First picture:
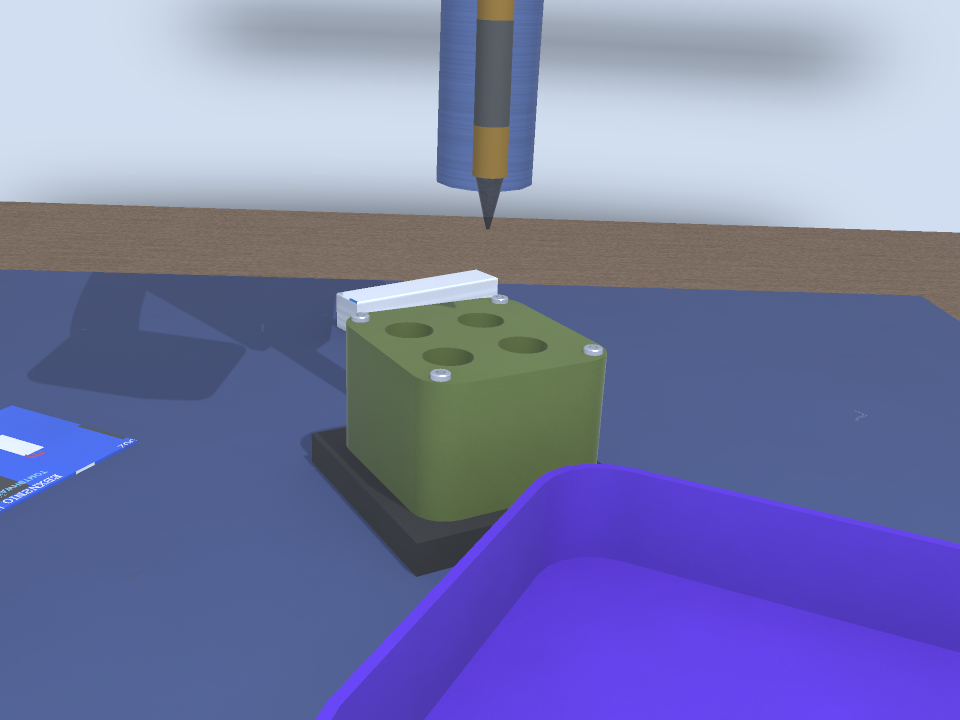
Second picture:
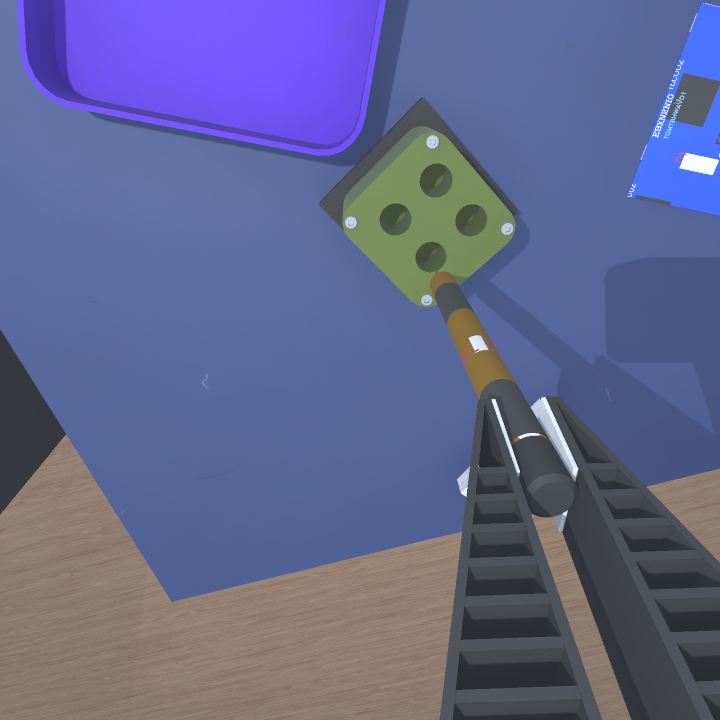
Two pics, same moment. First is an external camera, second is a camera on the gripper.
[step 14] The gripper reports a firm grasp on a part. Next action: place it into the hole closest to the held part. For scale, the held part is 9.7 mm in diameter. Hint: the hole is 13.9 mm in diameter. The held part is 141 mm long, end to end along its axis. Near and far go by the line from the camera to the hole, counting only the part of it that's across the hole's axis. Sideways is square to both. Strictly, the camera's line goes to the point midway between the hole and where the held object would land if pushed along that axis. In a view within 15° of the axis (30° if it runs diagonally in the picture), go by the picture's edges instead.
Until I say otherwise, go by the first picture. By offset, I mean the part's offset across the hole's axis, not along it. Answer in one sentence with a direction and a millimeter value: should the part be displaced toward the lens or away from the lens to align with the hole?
It should be displaced 1.5 mm away from the lens.
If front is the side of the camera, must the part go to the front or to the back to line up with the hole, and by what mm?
To the back, 1.5 mm.
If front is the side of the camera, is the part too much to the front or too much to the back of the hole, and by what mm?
Too much to the front, 1.5 mm.
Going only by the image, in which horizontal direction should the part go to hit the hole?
Leftward
